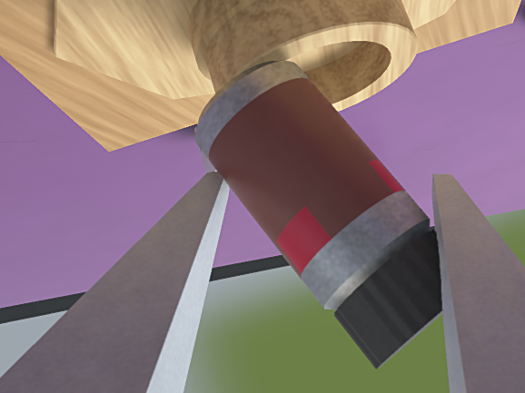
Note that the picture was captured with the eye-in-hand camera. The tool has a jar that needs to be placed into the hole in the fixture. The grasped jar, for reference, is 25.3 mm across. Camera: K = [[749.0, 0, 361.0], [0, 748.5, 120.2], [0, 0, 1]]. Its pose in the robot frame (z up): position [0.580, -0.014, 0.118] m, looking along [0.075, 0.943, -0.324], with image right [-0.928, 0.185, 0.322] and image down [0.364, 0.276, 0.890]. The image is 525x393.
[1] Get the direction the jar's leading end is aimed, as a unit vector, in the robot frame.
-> [0.34, -0.06, -0.94]
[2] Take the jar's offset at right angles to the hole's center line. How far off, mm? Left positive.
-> 16.8 mm
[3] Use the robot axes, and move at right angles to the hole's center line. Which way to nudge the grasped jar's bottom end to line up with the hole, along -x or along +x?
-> -x
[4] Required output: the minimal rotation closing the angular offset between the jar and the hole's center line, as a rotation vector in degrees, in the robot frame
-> [4, 20, 0]
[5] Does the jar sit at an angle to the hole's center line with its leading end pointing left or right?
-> left
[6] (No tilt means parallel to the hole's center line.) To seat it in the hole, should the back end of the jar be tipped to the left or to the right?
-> left
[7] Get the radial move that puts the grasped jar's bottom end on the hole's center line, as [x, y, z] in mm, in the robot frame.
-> [-14.0, 17.8, 0.0]
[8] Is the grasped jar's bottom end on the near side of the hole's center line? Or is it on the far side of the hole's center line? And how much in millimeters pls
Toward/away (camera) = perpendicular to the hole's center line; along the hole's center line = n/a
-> 15.2 mm to the near side
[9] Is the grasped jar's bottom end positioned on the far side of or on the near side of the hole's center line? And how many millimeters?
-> 15.2 mm to the near side
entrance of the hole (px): (321, 80)
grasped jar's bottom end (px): (242, 98)
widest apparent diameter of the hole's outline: 149 px
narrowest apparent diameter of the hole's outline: 58 px
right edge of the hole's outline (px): (391, 57)
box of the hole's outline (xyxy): [248, 40, 390, 114]
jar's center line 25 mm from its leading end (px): (320, 193)
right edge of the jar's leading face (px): (285, 67)
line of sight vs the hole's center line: 67 degrees
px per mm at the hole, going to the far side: 1.8
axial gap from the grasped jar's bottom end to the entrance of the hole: 5.1 mm
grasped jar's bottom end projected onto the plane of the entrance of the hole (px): (236, 76)
